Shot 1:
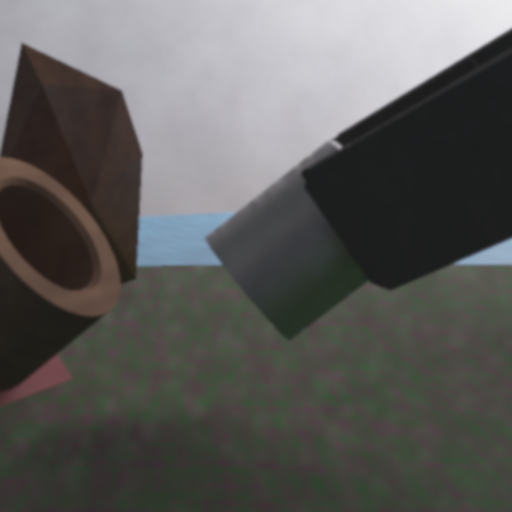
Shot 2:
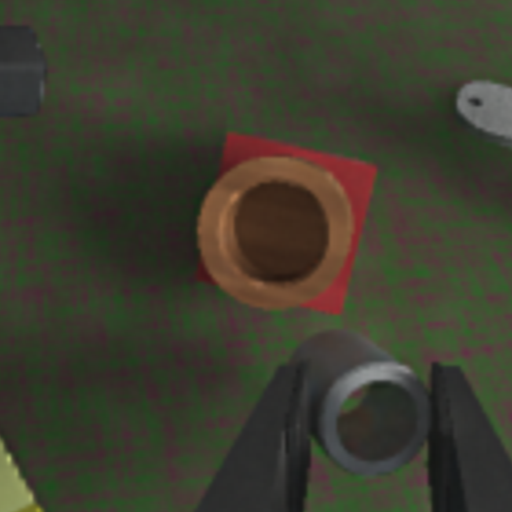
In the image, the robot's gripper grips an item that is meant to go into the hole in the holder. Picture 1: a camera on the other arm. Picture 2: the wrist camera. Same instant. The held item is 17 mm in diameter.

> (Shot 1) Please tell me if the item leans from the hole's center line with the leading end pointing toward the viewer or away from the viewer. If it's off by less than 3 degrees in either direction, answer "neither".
Toward

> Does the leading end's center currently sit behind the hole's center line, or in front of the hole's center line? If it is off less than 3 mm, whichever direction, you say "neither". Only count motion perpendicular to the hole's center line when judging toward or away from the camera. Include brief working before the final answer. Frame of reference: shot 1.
Leading end at (246, 287), hole at (48, 232)
Gap along the axis ≈ 11.9 mm
Pushed straight in, it lands at (184, 335)
Its miss has a component of 38.9 px away from the viewer
Scale that way ≈ 3.43 px/mm
Offset = 38.9 / 3.43 = 11.3 mm
So: Behind

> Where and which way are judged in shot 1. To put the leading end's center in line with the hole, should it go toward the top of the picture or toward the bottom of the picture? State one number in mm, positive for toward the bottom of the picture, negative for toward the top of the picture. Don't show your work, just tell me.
-22.2

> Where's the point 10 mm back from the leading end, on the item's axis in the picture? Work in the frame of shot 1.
(305, 241)

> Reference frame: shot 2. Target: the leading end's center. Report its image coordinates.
(334, 380)

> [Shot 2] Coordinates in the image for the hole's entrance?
(273, 233)

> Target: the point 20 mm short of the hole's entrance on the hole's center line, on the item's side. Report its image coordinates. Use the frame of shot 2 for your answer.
(259, 246)

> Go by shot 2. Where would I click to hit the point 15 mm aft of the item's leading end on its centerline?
(363, 407)

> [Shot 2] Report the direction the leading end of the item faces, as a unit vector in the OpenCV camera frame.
[-0.35, -0.22, 0.91]

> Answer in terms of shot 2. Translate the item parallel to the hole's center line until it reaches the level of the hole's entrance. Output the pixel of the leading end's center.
(337, 363)
